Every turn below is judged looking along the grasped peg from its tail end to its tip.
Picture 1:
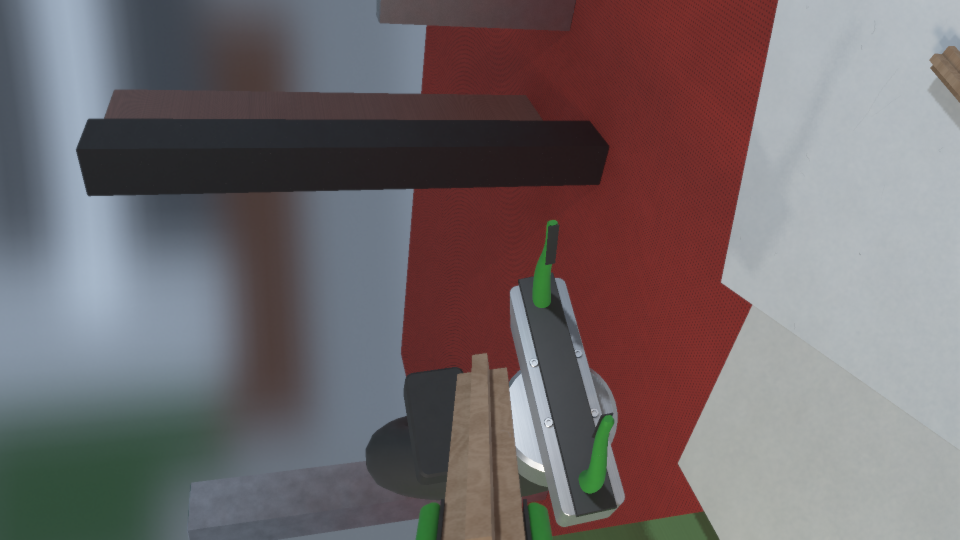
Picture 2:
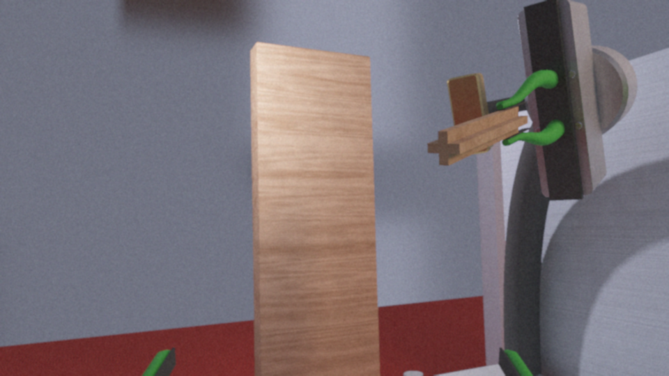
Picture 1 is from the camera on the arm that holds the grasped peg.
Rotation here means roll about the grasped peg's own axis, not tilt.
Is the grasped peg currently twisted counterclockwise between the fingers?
Yes
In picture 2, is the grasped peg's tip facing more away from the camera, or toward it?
Toward
